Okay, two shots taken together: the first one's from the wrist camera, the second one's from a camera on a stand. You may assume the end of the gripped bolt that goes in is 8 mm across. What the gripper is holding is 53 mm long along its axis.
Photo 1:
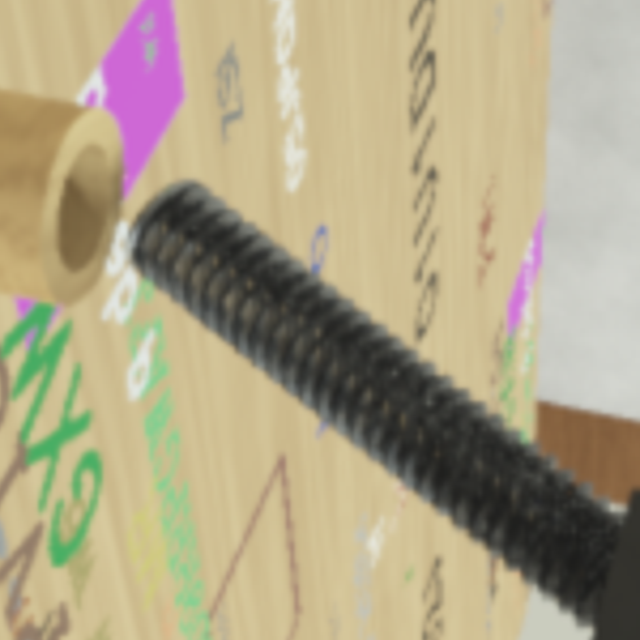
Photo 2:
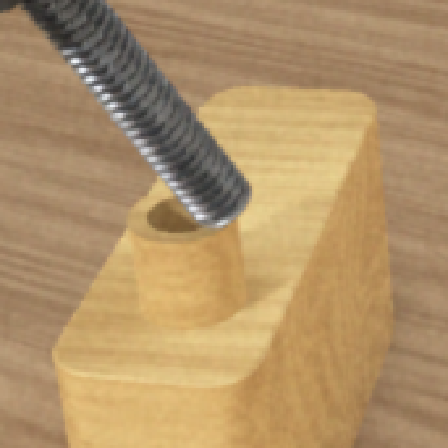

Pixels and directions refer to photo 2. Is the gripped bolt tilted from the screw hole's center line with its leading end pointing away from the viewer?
yes
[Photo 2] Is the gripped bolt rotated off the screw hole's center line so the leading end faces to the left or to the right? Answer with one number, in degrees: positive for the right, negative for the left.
25
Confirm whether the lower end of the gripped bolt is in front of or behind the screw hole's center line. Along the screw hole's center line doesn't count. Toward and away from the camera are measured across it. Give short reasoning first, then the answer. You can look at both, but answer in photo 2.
Photo 2: leading end at (224,204), screw hole at (182,213)
Photo 1: leading end at (163,222), screw hole at (84,207)
Let g be the gap along the axis, d the offset away from photo 2's camera, and s the offset to the right in photo 2
s ≈ 5.2 mm
In photo 2 it looks 0.4 mm out along the axis: 0.86 g + 0.51 d - 0.01 s = 0.4
In photo 1 it looks 5.4 mm out along the axis: 0.93 g - 0.24 d + 0.28 s = 5.4
Solving: g = 3.1 mm, d = -4.4 mm
Answer: in front
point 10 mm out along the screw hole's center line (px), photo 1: (226,235)
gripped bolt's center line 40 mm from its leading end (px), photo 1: (598,566)
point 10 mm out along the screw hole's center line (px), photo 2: (172,142)
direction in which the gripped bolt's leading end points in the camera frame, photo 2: [0.48, 0.66, 0.58]
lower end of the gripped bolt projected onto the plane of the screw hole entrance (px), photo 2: (227,226)
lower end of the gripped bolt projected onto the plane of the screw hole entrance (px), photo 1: (121,214)
